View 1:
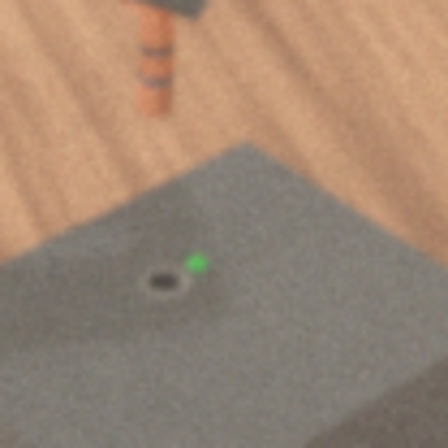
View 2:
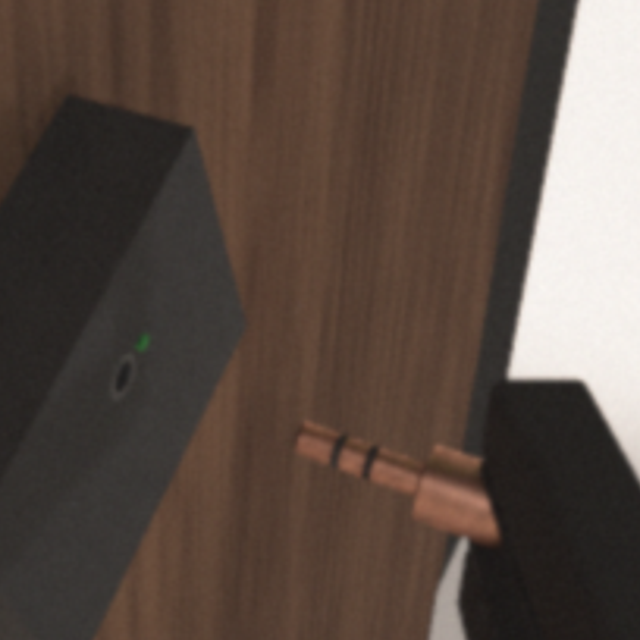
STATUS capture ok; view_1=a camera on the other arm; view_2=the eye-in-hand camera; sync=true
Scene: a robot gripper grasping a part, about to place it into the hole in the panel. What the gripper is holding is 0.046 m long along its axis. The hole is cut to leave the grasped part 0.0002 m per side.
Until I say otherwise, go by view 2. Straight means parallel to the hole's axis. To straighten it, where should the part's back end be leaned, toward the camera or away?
It should be leaned toward the camera.
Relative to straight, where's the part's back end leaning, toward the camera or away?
It's leaning away from the camera.
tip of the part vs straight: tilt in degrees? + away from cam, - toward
-3°
